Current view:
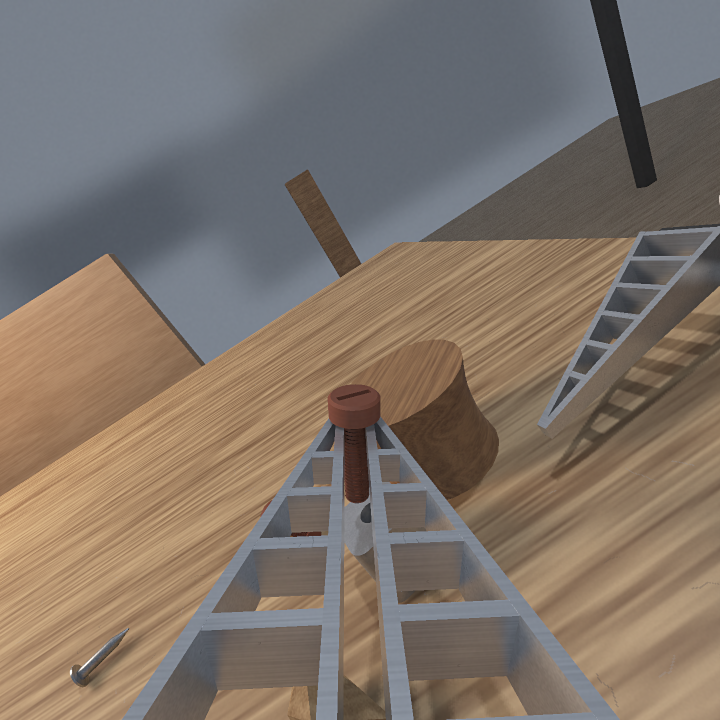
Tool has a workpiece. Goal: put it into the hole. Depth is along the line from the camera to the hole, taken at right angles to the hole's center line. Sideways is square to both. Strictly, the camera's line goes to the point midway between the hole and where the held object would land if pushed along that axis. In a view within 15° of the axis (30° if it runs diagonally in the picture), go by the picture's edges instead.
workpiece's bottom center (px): (357, 495)
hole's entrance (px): (371, 511)
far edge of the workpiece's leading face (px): (352, 487)
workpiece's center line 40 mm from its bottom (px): (354, 409)
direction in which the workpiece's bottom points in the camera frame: [0.02, 0.92, 0.39]
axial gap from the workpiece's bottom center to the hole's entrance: 11.6 mm
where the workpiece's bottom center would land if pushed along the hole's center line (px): (371, 513)
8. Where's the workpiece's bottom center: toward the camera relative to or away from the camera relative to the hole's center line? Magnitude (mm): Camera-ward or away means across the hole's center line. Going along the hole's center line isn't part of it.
toward, 0.8 mm
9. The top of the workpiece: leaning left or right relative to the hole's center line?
right
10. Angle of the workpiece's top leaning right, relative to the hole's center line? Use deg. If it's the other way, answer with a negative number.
26
